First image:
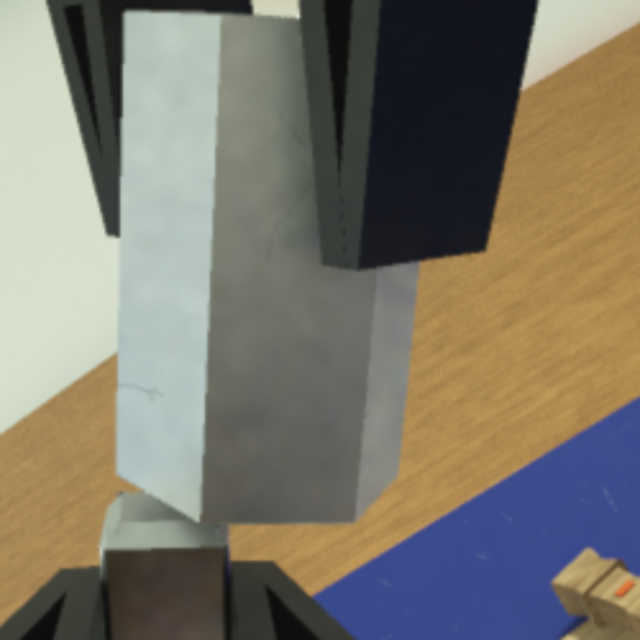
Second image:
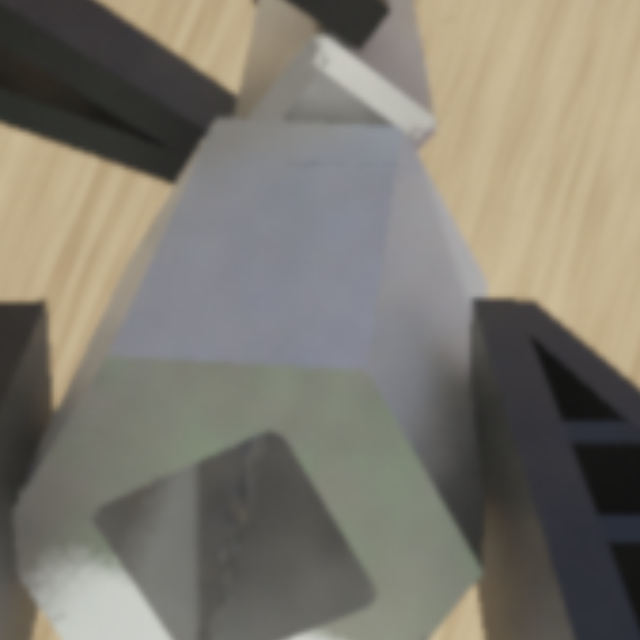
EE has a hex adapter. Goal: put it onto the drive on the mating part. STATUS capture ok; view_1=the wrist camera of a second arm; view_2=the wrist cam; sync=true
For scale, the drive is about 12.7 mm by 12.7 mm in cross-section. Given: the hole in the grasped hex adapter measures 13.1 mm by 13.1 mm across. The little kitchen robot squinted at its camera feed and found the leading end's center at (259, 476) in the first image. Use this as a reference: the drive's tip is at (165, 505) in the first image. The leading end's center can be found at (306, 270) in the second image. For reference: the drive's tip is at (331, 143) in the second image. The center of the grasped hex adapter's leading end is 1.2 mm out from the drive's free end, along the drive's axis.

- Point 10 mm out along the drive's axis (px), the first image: (160, 410)
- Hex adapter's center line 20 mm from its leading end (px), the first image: (270, 287)
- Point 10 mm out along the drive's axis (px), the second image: (331, 179)
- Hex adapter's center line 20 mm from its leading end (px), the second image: (281, 371)
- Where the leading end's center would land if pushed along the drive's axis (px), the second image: (306, 265)
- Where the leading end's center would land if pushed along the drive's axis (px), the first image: (259, 487)

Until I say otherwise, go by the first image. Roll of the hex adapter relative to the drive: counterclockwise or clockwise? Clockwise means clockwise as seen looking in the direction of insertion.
Clockwise

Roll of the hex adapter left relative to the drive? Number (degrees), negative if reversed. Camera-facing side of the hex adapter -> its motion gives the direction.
24

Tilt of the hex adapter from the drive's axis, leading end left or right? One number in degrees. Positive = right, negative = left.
-4

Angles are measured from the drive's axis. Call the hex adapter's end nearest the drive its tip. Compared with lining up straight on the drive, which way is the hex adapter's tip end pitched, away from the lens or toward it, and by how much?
Away from the lens, 2°

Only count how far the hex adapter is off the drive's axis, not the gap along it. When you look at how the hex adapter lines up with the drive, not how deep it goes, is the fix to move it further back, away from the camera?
No

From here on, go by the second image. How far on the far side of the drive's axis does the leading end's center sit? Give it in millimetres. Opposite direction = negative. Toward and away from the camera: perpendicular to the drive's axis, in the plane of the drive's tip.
10.6

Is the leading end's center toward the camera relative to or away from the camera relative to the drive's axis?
Away
